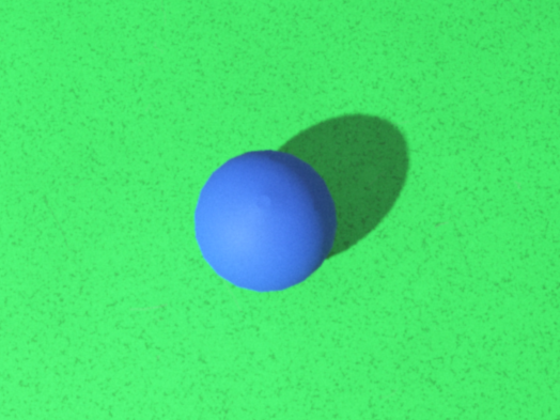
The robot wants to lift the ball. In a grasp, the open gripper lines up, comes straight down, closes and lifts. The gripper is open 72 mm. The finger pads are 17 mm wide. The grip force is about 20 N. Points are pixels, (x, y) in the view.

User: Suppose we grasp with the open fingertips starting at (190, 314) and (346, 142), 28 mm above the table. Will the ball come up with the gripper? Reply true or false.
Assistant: true
